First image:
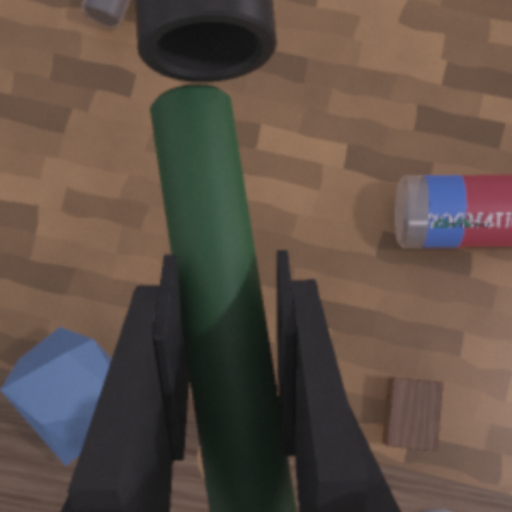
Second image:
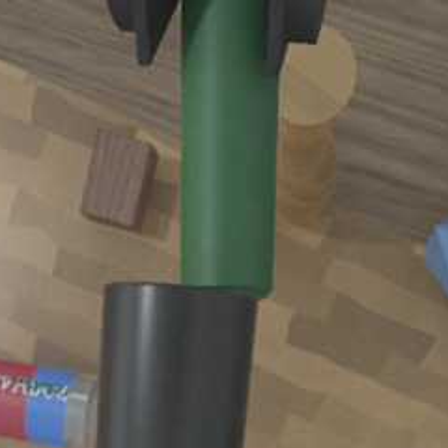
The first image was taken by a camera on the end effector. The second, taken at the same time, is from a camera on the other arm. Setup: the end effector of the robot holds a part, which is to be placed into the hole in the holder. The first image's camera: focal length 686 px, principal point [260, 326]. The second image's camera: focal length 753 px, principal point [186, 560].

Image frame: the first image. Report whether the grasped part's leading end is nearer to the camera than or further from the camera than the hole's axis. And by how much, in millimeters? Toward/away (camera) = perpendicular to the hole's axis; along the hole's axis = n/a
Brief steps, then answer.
The first image: tip at [189, 99], hole at [207, 51]
The second image: tip at [226, 298], hole at [181, 291]
Let g be the gap along the axis, d the offset away from the first image's camera, and s the offset to the right in the first image
s ≈ -3.0 mm
In the first image it looks 6.4 mm out along the axis: 0.89 g + 0.47 d + 0.01 s = 6.4
In the second image it looks -0.4 mm out along the axis: 1.0 g - 0.08 d - 0.02 s = -0.4
Solving: g = 0.6 mm, d = 12.6 mm
Answer: 12.6 mm further

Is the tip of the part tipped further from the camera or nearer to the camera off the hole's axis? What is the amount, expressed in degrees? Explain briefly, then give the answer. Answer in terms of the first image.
If it were straight, the part would be seen about 66° from end-on
It's seen about 66° from end-on
Its back end leans 66 - 66 = 0°
Answer: 0 deg

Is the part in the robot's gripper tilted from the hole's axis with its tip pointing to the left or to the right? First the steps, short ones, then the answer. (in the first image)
Tip at [189, 99]
50 mm back along its center line: [241, 438]
If it were straight, that would be at [214, 441]
The difference has a component of 27.9 px to the right
At about 7.12 px/mm, that's 27.9 / 7.12 = 3.9 mm
Its back end leans asin(3.9 / 50) = 4° that way, so its tip points to the left
Answer: Left
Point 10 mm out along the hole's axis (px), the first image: [213, 126]
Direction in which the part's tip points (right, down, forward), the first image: [-0.16, -0.98, 0.09]
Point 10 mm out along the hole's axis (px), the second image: [188, 197]
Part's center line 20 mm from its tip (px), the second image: [229, 129]
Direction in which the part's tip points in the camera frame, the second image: [-0.01, 0.97, 0.24]
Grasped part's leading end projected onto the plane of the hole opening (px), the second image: [226, 302]
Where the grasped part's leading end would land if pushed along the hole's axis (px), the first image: [189, 96]

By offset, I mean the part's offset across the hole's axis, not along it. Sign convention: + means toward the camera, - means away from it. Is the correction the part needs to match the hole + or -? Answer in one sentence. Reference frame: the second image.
The correction is +.

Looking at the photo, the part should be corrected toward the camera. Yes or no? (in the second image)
Yes
